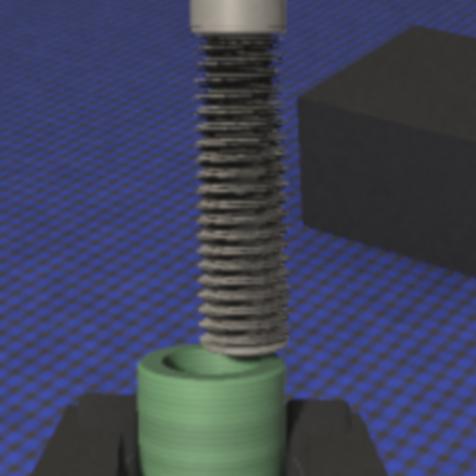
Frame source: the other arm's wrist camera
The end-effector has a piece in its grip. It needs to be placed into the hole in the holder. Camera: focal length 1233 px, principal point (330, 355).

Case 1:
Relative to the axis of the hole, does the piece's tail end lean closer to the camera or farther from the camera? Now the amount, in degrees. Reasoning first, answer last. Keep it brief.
If it were straight, the piece would be seen about 76° from end-on
It's seen about 76° from end-on
Its tail end leans 76 - 76 = 0°
=> 0 deg
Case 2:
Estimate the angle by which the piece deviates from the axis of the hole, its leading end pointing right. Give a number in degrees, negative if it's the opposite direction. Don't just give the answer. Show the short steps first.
Leading end at (245, 345)
30 mm back along its center line: (239, 61)
If it were straight, that would be at (245, 61)
The difference has a component of 5.9 px left
At about 9.77 px/mm, that's 5.9 / 9.77 = 0.6 mm
Its tail end leans asin(0.6 / 30) = 1° that way, so its leading end points right
=> 1
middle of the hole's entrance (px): (212, 360)
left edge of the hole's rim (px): (161, 360)
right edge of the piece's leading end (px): (289, 344)
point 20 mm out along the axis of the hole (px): (210, 174)
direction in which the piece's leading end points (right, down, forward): [0.00, 0.97, 0.25]
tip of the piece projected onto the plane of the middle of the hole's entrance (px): (245, 357)
